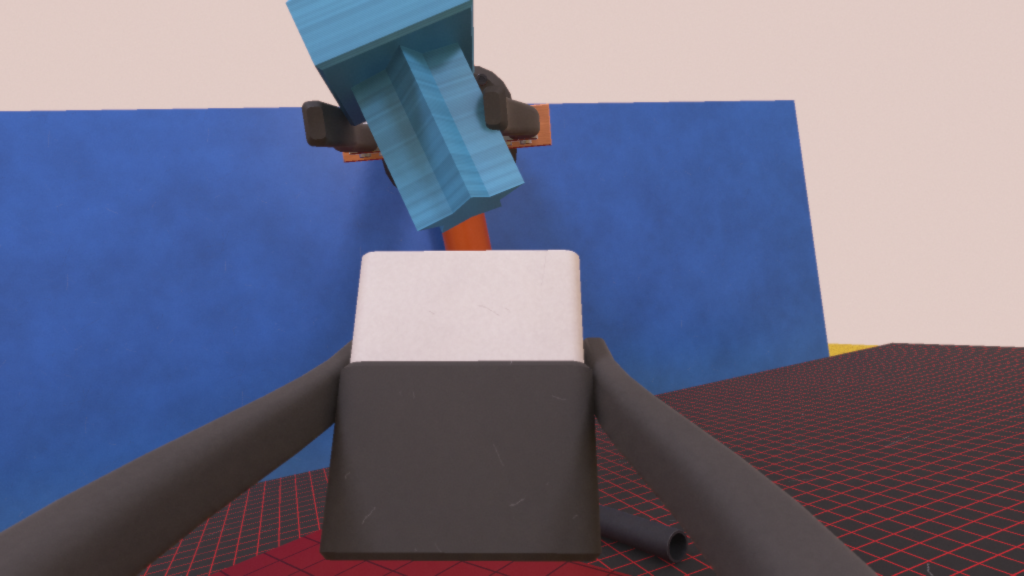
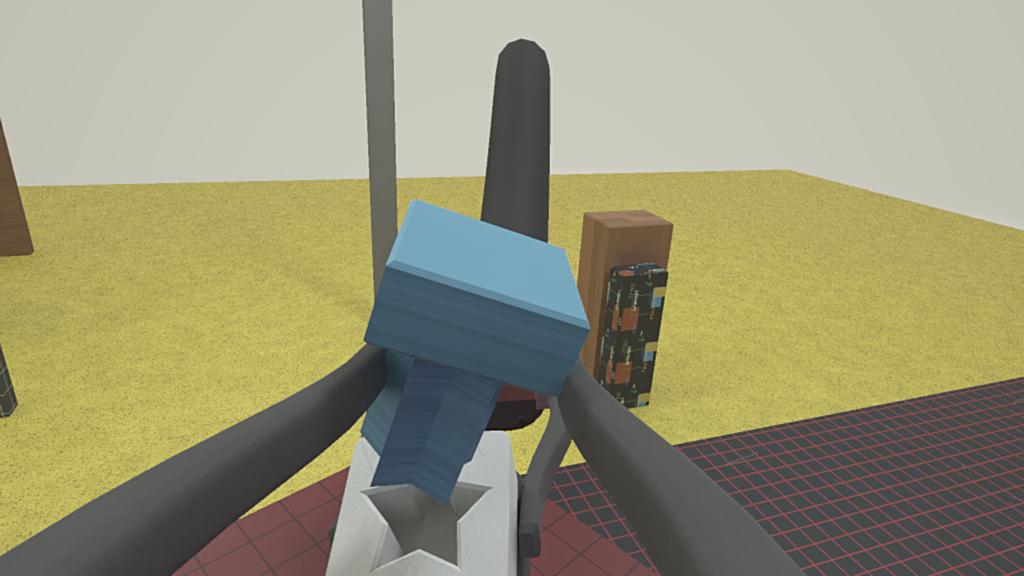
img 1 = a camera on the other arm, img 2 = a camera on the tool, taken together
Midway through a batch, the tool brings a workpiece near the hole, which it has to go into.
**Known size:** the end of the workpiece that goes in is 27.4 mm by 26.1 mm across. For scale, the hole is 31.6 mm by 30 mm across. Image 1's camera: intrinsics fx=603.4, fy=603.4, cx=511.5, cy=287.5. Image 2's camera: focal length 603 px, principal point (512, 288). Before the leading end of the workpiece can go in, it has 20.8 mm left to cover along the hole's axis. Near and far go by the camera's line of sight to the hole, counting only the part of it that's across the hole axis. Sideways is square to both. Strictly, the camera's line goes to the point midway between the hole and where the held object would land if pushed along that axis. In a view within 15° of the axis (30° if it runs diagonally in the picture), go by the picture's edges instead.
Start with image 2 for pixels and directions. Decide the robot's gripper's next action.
Tilt the workpiece's rear end 32° left and 7° towards the camera, pivoting on its tip. Move the workpiece 2.7 mm left and 1.3 mm towards the camera. Then slide it straight in.
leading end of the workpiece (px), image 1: (471, 210)
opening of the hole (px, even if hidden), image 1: (477, 294)
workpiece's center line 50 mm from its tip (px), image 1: (384, 26)
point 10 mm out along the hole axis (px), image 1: (479, 255)
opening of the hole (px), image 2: (423, 510)
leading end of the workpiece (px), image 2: (414, 459)
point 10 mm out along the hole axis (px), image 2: (414, 491)
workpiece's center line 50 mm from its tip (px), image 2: (485, 271)
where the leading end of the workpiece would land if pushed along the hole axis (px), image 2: (431, 501)
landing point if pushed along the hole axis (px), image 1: (469, 290)
